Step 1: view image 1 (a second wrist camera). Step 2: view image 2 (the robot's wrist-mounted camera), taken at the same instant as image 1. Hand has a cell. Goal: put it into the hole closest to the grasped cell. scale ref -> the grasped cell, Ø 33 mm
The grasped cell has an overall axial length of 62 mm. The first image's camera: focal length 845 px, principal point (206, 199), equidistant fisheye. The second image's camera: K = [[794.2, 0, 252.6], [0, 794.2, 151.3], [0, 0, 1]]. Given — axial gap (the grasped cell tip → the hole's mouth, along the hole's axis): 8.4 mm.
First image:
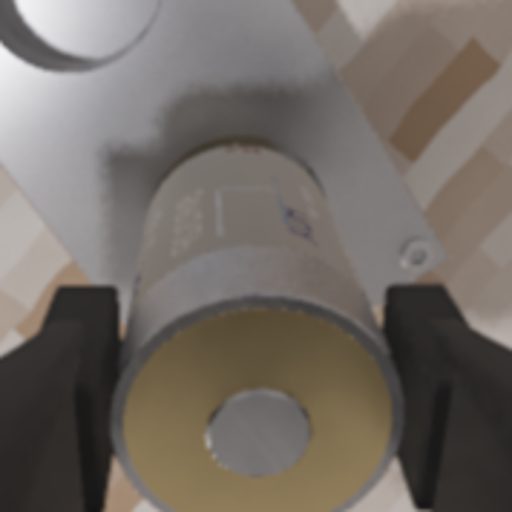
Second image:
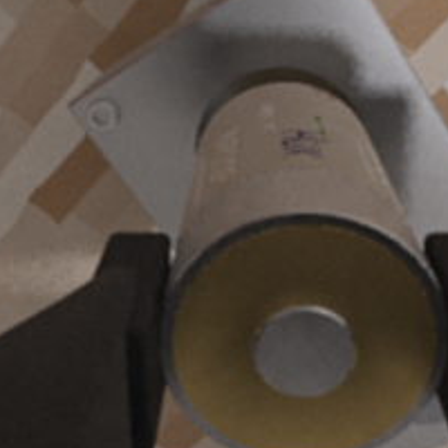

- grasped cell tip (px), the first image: (239, 236)
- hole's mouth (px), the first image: (239, 223)
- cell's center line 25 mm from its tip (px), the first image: (245, 295)
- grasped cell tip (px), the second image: (284, 169)
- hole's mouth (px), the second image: (280, 151)
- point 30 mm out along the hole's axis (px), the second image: (275, 210)
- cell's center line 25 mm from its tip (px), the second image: (290, 221)
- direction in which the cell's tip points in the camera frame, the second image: [0.00, -0.31, 0.95]
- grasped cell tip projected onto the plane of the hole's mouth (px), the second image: (285, 154)
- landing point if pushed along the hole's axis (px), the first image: (234, 220)

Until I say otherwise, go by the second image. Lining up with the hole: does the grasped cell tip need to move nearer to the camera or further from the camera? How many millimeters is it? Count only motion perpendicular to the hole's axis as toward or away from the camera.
1 mm nearer

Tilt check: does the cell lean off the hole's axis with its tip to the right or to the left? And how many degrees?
4 deg left

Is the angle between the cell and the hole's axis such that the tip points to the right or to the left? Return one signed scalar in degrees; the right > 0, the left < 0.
-4

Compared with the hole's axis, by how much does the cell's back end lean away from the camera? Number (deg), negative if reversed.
0

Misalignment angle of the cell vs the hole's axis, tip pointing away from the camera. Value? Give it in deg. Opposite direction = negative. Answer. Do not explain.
0

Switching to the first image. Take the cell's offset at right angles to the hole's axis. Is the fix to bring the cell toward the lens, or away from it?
Away from the lens, 1 mm.

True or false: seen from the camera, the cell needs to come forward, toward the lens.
False
